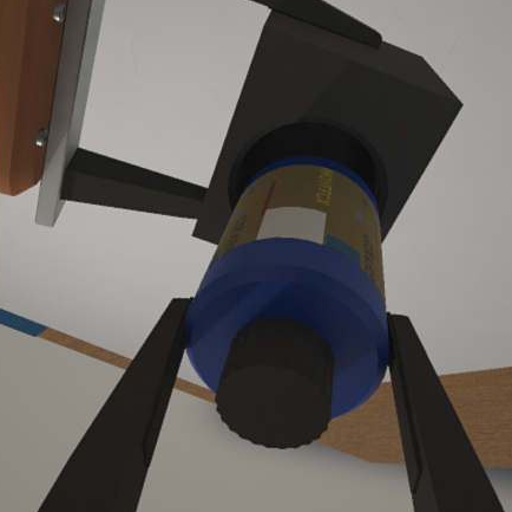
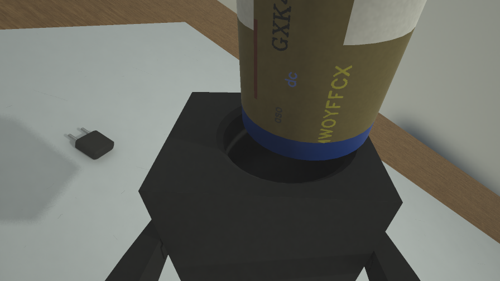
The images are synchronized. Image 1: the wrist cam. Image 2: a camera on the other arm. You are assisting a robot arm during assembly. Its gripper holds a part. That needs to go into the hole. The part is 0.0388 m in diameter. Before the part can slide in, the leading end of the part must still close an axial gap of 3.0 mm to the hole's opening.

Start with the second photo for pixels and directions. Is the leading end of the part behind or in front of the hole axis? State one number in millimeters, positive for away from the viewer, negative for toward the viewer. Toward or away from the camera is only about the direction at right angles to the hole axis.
+3
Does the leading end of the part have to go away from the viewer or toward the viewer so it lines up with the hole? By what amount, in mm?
3 mm toward
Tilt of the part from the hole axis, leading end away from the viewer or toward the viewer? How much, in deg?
4.6° away
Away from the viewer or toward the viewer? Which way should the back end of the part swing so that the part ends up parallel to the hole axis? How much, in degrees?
4.6° away
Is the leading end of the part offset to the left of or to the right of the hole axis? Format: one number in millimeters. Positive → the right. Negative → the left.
+5
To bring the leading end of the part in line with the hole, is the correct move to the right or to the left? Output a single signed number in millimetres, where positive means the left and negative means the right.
+5
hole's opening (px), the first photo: (306, 194)
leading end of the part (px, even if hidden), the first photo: (307, 219)
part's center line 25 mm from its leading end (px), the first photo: (298, 268)
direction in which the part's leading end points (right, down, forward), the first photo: [0.17, -0.48, 0.86]
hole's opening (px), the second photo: (284, 131)
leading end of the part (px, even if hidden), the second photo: (302, 119)
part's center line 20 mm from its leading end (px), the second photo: (313, 59)
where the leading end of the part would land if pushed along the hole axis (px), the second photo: (301, 127)
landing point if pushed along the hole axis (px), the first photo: (307, 213)
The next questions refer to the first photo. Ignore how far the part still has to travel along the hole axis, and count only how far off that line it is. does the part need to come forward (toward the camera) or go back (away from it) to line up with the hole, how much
forward, 6 mm
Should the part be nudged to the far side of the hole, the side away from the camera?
No
